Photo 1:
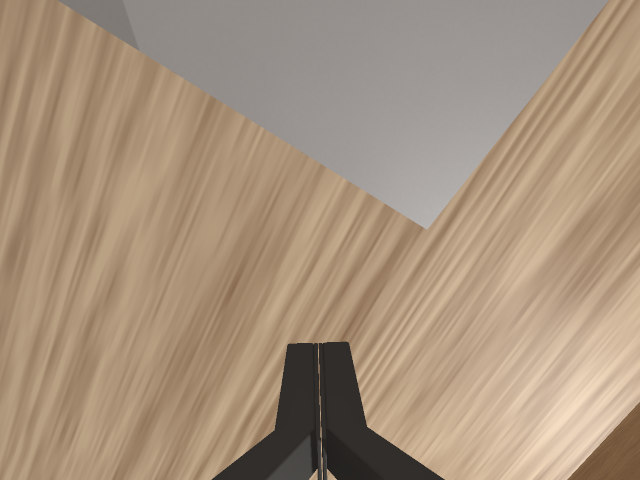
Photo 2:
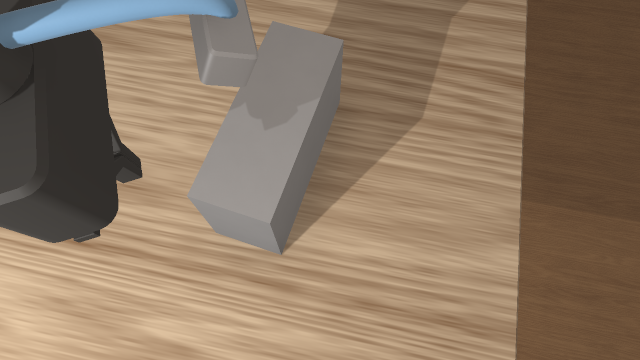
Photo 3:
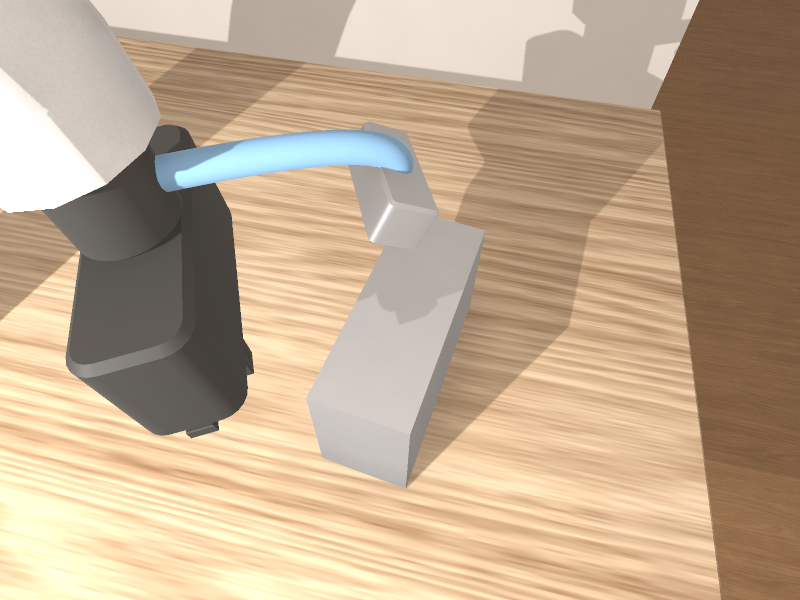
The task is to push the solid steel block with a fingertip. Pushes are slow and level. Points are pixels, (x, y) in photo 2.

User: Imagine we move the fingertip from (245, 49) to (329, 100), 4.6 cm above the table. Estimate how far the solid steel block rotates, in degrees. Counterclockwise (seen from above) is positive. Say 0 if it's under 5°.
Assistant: -41
